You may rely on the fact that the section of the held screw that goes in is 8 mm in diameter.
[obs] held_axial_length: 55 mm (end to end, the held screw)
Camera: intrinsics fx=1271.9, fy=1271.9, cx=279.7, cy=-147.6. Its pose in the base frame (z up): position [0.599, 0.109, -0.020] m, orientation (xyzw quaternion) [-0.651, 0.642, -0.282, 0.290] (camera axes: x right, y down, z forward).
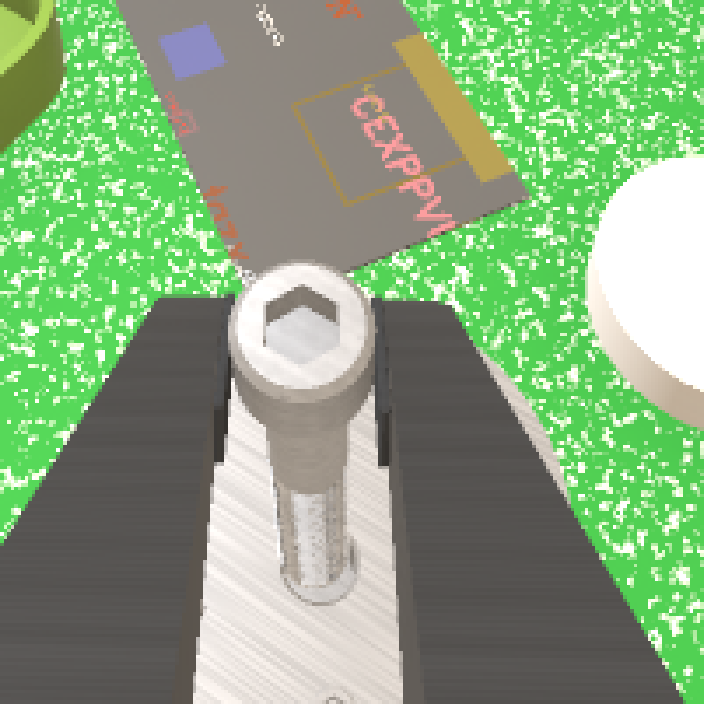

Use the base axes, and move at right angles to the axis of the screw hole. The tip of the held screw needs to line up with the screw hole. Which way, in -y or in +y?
-y
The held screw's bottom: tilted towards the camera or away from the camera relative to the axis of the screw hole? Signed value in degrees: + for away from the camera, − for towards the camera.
+1
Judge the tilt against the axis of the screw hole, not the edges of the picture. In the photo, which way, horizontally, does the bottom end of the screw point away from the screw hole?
Right
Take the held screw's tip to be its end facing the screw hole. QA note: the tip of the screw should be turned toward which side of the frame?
Left
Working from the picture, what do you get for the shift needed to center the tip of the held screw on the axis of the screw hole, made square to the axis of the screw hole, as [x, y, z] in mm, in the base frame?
[1.0, -0.8, 0.0]
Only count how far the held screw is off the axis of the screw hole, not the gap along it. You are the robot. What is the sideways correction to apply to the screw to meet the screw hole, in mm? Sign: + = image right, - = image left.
+0.8 mm
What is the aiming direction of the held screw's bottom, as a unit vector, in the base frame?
[0.02, -0.03, -1.00]
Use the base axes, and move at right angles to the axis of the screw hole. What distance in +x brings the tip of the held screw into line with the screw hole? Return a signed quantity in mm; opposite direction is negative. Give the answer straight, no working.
+1.0
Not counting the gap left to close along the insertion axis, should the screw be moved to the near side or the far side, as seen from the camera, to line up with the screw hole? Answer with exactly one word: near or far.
far
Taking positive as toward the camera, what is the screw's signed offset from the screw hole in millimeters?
+1.1 mm
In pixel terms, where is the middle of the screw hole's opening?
(319, 561)
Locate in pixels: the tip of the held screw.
(313, 552)
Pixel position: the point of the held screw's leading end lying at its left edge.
(279, 550)
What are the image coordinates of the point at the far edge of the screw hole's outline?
(321, 522)
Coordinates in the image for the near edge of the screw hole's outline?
(318, 601)
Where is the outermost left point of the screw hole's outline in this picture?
(283, 558)
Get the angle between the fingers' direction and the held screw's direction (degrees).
61 deg
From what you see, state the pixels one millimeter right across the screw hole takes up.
8.6
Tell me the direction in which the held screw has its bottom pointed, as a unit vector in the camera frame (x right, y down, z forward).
[0.04, 0.72, 0.69]
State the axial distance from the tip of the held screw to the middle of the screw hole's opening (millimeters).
5.7 mm
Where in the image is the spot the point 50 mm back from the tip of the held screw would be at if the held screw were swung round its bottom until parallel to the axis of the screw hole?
(320, 338)
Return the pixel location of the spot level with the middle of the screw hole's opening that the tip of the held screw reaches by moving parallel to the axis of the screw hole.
(312, 570)
